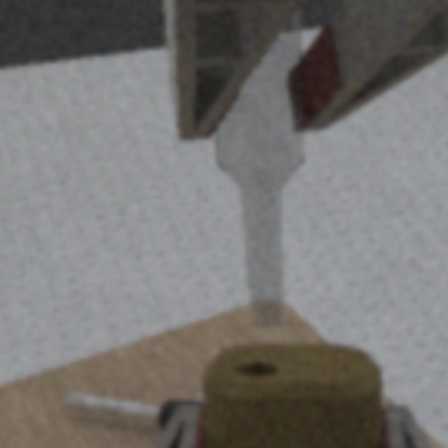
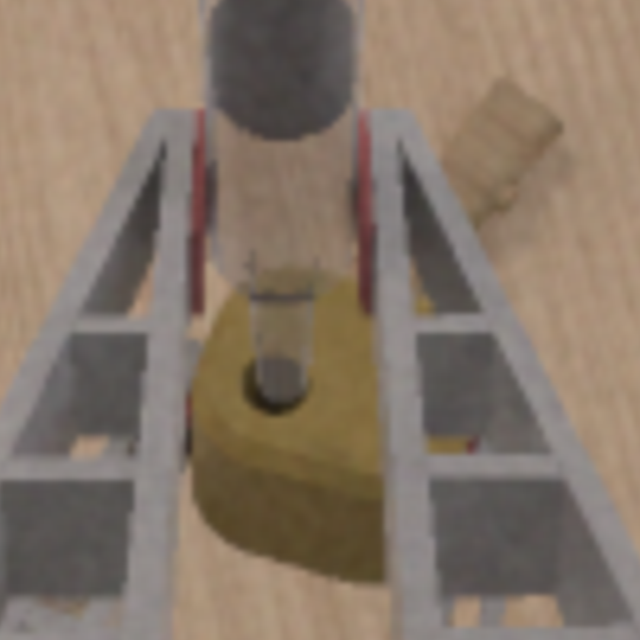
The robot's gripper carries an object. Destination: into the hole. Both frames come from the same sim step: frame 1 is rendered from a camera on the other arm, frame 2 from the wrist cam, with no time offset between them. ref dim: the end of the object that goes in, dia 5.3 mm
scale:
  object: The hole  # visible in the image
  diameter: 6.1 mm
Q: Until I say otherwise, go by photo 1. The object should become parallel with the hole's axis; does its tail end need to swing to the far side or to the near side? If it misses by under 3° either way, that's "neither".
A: neither
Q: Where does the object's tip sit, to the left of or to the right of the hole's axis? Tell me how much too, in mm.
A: Right, 1.4 mm
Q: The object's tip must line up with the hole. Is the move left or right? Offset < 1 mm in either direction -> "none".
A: Left
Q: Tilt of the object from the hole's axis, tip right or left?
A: Right
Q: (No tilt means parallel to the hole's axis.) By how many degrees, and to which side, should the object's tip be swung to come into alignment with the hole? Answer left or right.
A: 1.7 degrees, left
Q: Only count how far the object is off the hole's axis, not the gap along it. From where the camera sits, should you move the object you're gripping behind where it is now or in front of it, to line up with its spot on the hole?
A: Behind
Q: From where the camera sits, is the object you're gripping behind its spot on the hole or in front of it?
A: In front
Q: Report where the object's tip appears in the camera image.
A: (266, 323)
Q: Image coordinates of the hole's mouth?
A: (256, 369)
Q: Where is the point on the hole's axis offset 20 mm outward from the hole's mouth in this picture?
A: (255, 221)
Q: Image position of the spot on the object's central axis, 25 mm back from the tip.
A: (259, 126)
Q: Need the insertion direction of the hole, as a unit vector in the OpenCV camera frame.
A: [0.00, 0.93, 0.37]
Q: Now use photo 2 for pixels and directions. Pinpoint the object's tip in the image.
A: (282, 379)
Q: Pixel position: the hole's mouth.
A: (275, 384)
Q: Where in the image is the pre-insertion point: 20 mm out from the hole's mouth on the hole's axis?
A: (282, 259)
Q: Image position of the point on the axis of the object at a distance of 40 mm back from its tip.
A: (282, 90)
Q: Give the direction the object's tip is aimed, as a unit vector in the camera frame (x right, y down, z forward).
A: [-0.02, 0.58, 0.82]
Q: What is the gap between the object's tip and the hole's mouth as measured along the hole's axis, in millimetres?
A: 7.3 mm
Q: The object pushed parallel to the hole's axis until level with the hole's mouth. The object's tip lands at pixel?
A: (279, 421)
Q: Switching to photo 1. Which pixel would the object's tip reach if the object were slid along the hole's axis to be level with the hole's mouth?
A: (267, 377)
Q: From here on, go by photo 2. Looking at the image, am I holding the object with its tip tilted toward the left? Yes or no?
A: No
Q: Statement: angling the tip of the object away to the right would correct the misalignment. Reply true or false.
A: false
